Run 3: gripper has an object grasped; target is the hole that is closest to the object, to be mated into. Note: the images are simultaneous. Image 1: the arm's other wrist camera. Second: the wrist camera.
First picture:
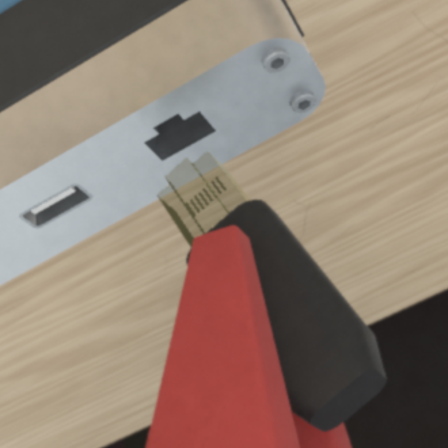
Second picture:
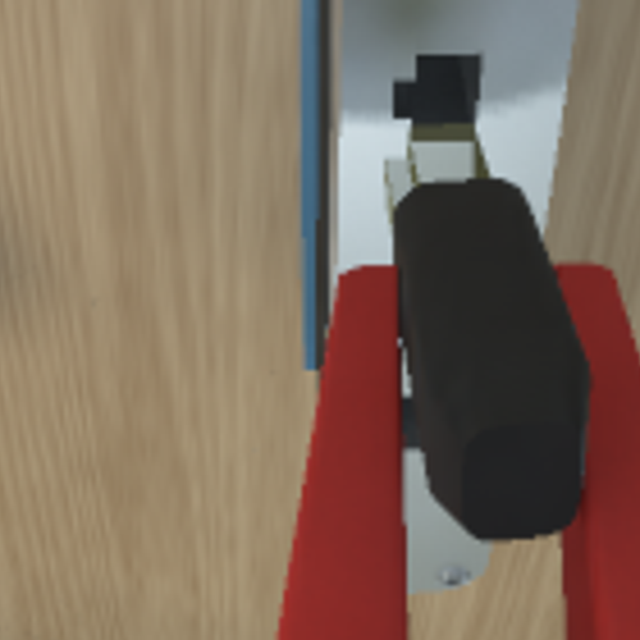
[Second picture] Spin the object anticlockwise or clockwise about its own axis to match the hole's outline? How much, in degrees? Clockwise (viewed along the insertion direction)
2.2° clockwise
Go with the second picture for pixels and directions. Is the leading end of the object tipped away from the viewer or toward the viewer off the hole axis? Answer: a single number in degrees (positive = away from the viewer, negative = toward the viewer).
+13.8
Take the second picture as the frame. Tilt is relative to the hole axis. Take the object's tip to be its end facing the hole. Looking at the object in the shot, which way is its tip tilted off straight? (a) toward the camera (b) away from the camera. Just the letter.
b
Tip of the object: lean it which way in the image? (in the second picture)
Right
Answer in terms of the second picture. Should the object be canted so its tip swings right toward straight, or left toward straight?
Right
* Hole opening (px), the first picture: [180, 136]
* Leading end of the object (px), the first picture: [190, 180]
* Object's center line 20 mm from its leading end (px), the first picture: [247, 260]
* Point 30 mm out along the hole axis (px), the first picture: [223, 270]
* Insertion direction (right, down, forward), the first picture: [-0.25, -0.70, 0.67]
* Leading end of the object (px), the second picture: [439, 175]
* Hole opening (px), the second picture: [446, 99]
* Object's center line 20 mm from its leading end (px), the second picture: [468, 283]
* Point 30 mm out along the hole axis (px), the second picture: [482, 307]
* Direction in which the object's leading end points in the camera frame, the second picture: [-0.10, -0.38, 0.92]
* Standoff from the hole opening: 12.1 mm
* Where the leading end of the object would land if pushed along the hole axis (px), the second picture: [427, 99]
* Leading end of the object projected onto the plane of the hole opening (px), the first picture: [175, 131]
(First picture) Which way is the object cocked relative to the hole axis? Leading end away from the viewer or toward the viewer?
Away
